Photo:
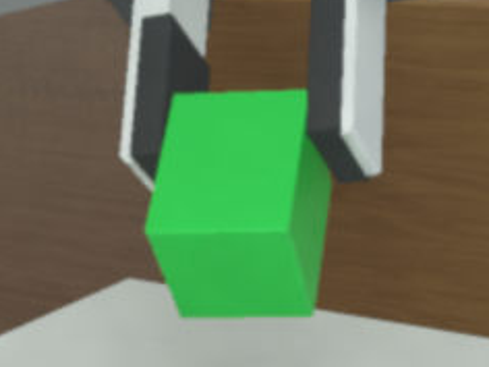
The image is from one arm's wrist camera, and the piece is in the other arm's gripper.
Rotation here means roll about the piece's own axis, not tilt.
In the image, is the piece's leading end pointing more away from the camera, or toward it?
Toward
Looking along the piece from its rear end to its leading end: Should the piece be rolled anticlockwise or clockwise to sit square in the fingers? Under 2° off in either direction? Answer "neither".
Clockwise
